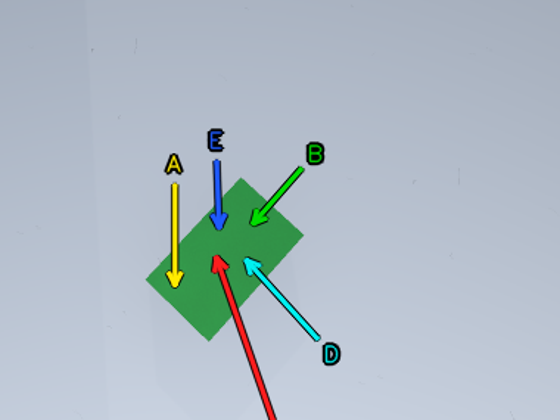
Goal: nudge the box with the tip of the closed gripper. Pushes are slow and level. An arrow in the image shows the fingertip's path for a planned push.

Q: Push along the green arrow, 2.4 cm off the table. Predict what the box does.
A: It slides along with almost no turn.
